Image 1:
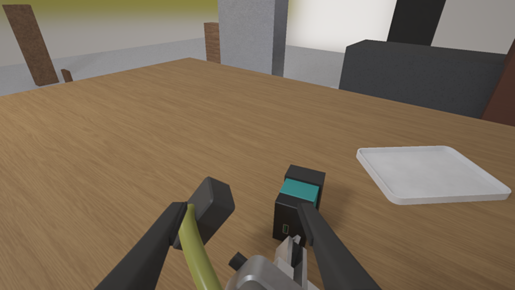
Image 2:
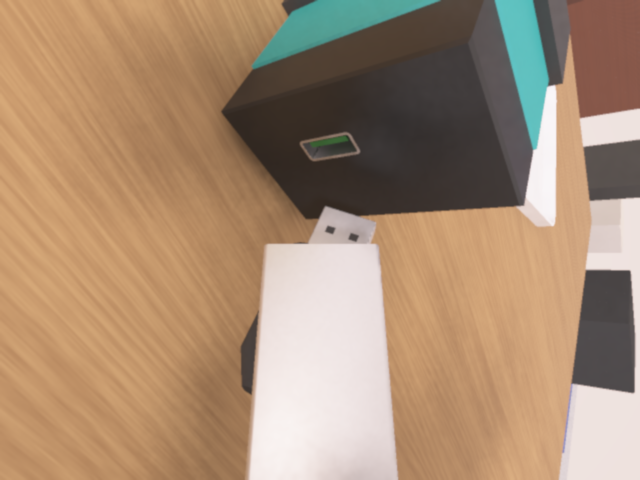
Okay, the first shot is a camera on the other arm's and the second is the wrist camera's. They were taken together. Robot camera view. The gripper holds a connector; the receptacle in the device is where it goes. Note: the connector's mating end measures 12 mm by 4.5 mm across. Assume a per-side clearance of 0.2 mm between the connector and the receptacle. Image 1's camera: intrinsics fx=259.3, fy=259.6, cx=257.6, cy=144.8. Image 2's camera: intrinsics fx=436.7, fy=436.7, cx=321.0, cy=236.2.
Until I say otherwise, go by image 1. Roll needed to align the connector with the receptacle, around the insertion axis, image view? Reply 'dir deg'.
ccw 32
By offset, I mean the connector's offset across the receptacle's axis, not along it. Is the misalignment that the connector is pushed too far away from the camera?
No
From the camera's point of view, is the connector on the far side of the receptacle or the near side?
The near side
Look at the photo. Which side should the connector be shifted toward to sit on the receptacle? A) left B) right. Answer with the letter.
A
